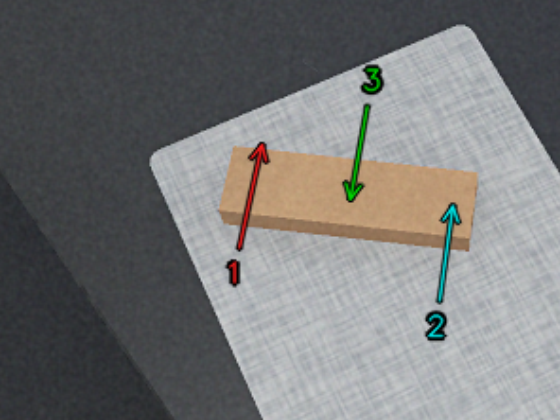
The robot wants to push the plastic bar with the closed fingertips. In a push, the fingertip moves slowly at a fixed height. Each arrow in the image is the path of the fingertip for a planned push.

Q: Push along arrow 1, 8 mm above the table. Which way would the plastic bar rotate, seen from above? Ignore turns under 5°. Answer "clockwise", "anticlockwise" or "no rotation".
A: clockwise
